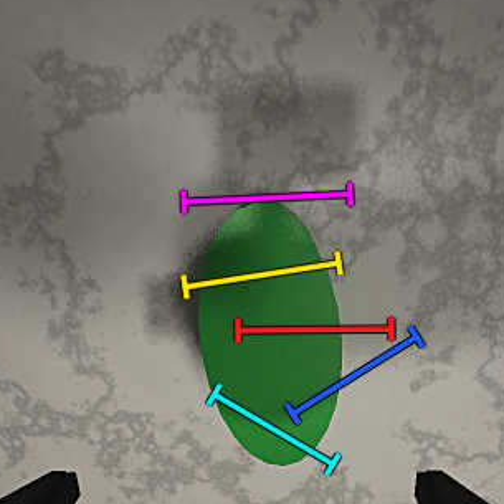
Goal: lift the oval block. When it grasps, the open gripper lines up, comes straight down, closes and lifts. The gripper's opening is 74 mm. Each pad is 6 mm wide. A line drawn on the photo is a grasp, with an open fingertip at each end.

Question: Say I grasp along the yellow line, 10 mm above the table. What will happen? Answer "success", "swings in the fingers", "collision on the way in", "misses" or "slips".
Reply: success
